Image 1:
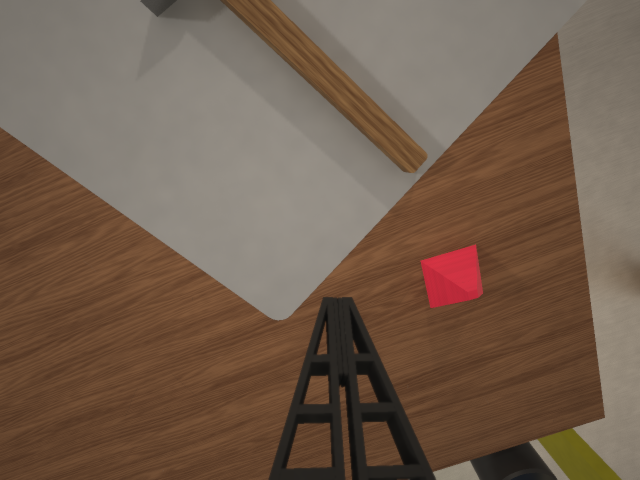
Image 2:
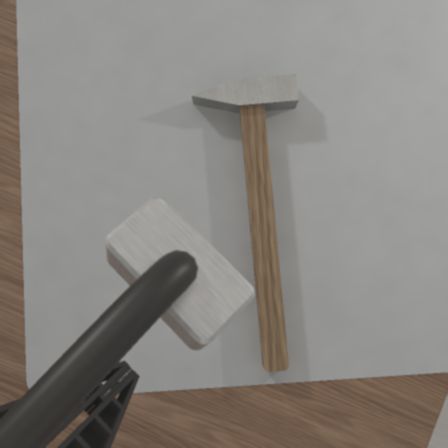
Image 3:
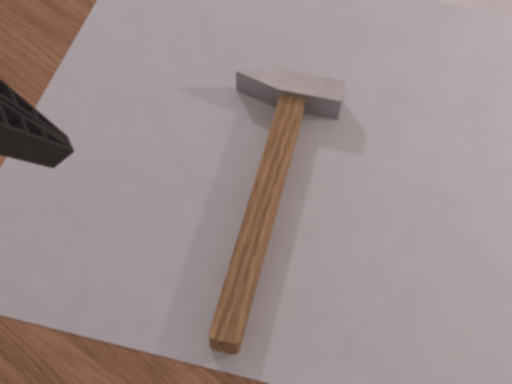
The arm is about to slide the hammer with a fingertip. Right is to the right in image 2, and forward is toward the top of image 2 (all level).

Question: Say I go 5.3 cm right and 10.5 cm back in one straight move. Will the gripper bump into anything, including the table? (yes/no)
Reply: no
